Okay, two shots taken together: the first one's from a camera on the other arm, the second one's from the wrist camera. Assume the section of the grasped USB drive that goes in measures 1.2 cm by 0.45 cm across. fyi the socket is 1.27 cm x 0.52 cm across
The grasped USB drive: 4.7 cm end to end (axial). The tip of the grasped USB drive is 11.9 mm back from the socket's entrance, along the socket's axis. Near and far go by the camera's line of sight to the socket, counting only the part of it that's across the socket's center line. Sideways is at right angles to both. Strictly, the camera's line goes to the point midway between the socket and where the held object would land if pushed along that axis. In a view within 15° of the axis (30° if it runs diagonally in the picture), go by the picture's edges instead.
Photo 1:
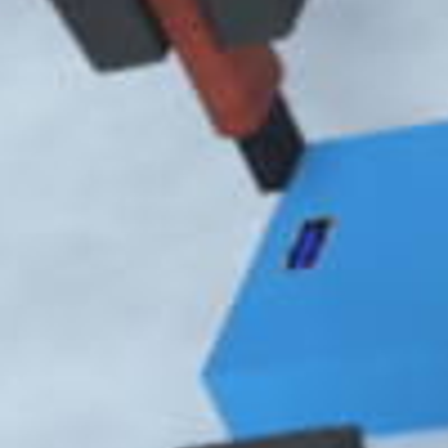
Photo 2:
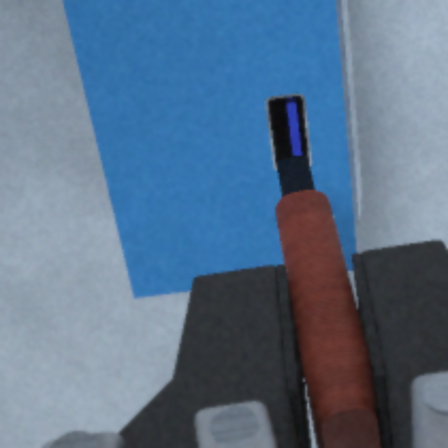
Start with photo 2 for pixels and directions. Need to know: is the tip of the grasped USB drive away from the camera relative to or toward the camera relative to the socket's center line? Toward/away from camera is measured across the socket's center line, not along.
away
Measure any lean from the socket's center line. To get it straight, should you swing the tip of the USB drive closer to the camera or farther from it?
farther
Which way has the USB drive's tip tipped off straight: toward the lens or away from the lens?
Toward the lens, by 1.7°.
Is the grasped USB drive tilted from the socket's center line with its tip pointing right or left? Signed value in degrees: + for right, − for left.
-2.8
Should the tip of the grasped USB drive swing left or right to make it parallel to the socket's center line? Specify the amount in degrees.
right, 2.8°
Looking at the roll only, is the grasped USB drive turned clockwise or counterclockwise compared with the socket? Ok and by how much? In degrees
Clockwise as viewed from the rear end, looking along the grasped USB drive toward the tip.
counterclockwise, 1.8°
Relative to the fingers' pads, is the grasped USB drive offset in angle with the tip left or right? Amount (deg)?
left, 2.7°
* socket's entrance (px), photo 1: (308, 244)
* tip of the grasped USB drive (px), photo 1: (285, 170)
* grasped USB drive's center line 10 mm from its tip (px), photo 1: (258, 115)
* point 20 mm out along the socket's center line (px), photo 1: (260, 136)
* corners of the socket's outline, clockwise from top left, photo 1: (303, 220), (335, 215), (313, 268), (281, 272)
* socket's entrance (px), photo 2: (289, 133)
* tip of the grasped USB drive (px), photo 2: (296, 191)
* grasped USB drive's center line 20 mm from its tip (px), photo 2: (316, 283)
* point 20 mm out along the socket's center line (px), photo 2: (299, 209)
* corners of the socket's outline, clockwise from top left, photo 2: (267, 99), (301, 95), (309, 165), (276, 169)
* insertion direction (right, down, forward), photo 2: [-0.09, -0.51, 0.86]
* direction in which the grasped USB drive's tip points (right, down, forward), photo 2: [-0.14, -0.52, 0.84]
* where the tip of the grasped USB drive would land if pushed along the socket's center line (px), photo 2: (290, 147)
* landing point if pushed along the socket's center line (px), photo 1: (313, 233)
